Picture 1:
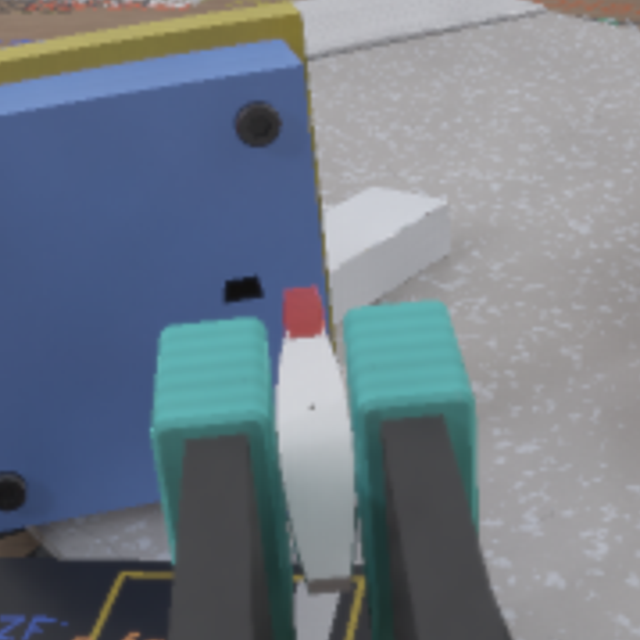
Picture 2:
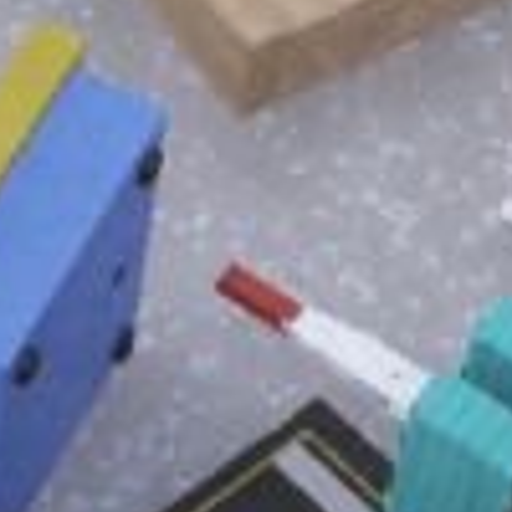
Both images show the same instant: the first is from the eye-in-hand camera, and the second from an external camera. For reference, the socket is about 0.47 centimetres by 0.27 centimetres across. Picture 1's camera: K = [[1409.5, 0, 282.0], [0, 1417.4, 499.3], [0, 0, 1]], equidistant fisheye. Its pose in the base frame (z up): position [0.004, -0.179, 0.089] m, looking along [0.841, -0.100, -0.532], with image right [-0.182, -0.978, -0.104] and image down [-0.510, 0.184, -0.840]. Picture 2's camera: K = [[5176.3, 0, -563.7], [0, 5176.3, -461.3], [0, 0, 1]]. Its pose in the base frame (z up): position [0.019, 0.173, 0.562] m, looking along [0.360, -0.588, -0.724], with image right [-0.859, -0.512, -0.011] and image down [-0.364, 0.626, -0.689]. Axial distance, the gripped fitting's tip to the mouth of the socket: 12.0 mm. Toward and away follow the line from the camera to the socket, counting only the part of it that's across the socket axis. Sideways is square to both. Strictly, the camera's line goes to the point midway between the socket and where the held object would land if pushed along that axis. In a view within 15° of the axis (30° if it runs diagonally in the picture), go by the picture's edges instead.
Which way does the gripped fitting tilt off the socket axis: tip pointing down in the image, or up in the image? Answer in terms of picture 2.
Up

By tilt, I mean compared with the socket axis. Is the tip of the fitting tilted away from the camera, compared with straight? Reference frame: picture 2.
Yes

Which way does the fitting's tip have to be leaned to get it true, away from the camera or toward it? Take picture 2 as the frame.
Toward

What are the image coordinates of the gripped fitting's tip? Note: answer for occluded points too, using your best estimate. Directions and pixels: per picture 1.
(301,297)

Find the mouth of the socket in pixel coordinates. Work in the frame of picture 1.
(242,289)

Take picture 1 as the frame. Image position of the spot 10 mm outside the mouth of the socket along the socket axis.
(257,326)

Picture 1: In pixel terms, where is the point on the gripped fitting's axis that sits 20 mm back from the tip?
(310,393)

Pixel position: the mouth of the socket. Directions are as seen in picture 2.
(119,275)

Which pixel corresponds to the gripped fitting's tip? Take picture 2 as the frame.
(224,274)

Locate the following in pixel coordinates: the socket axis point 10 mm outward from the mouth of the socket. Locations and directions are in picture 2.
(191,309)

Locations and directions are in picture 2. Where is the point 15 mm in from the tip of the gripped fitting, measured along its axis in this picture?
(325,339)

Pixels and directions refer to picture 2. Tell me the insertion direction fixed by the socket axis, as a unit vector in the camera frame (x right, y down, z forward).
[-0.86, -0.36, 0.36]

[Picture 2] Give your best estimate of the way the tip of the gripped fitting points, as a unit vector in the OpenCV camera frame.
[-0.77, -0.47, 0.43]

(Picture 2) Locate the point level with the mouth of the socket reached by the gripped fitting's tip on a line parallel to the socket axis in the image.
(136,234)

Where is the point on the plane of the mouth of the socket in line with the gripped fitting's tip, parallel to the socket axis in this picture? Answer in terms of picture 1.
(280,254)
